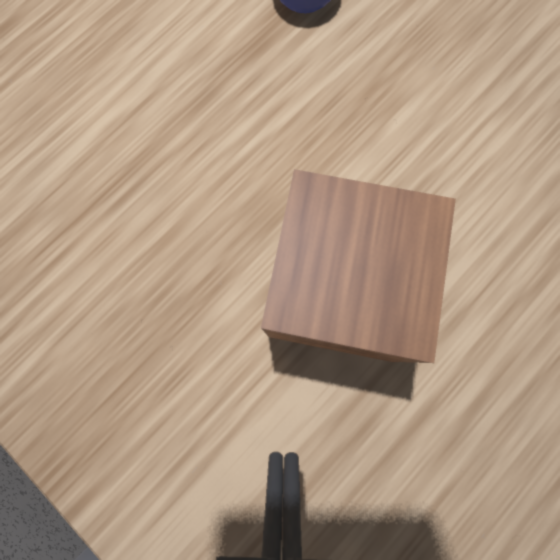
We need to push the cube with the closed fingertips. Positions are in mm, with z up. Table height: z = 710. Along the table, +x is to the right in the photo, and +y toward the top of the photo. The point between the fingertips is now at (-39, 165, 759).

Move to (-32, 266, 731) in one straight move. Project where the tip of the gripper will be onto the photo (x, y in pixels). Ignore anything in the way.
(298, 223)

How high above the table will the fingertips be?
21 mm

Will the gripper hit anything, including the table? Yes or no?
Yes
